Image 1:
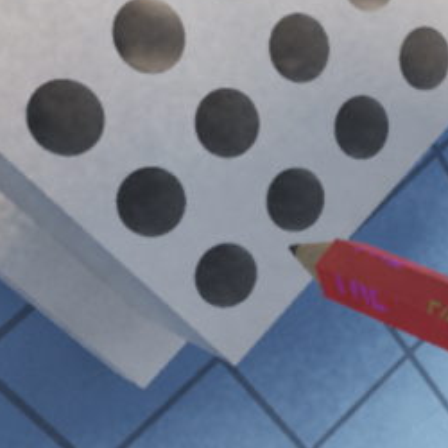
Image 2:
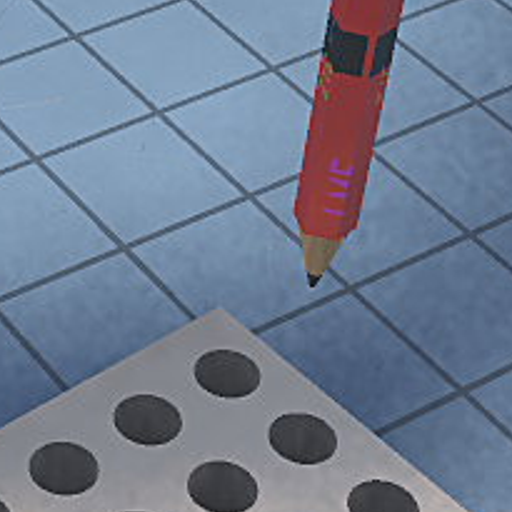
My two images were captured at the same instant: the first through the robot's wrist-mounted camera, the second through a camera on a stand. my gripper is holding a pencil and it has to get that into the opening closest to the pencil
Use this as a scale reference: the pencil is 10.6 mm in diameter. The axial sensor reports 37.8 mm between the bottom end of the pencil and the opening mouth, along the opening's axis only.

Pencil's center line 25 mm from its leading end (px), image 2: (334, 171)
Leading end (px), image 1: (291, 247)
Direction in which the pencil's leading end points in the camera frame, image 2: [-0.03, 0.78, 0.62]
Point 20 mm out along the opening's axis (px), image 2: (318, 359)
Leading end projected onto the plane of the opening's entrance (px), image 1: (171, 198)
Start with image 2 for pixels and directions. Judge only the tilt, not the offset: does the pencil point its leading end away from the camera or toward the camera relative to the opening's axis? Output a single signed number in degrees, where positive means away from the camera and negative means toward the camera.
0
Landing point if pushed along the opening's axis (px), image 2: (282, 438)
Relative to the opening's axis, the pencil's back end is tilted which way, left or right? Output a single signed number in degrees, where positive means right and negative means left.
0
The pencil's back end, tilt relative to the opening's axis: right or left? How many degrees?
0 degrees
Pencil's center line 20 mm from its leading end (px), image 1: (364, 278)
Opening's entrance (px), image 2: (302, 438)
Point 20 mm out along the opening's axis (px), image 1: (211, 227)
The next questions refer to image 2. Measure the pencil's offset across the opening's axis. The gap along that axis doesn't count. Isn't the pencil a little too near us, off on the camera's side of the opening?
Yes
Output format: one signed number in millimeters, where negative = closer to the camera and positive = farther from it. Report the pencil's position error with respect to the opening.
-1.2
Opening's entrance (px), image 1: (151, 202)
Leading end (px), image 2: (312, 285)
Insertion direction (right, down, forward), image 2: [-0.03, 0.78, 0.62]
